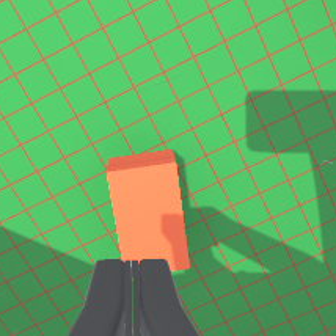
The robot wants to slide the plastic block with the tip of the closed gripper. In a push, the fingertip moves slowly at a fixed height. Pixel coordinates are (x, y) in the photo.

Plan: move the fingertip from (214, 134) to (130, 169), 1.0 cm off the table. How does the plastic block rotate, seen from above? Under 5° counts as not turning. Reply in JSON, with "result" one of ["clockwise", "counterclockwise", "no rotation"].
{"result": "counterclockwise"}
